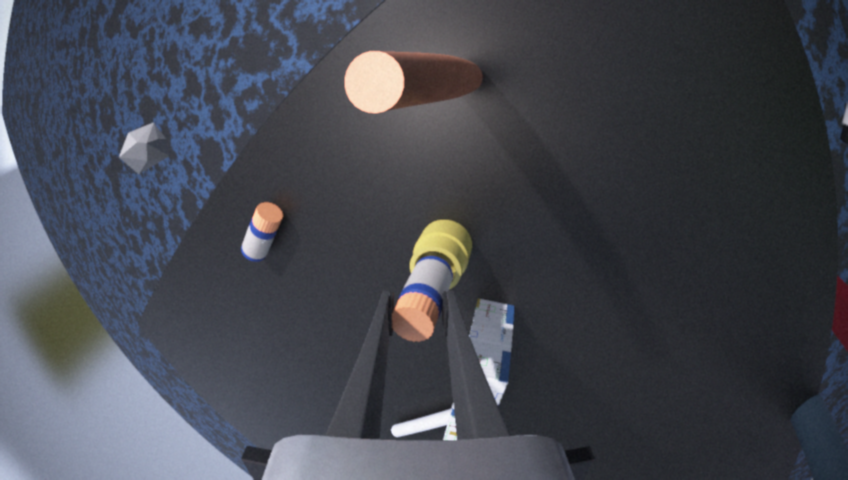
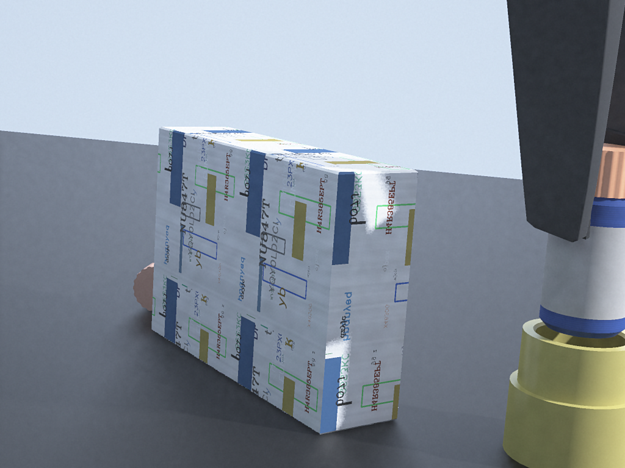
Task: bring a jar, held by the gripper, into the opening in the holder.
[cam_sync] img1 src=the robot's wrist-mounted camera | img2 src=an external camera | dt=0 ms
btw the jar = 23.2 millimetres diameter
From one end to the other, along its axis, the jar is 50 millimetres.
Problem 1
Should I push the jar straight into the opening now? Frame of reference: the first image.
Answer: Yes. It's lined up and straight, so push it straight in.
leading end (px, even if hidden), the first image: (434, 271)
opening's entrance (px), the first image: (435, 269)
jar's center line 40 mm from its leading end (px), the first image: (416, 312)
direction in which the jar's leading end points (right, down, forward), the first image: [0.25, -0.45, 0.86]
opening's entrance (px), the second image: (581, 333)
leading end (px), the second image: (581, 328)
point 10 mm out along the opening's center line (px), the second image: (585, 298)
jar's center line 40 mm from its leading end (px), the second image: (598, 183)
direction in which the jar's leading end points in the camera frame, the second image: [-0.07, 0.98, 0.19]
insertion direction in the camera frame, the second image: [-0.07, 0.98, 0.19]
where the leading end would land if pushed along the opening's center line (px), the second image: (580, 333)
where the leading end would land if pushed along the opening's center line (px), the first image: (435, 270)
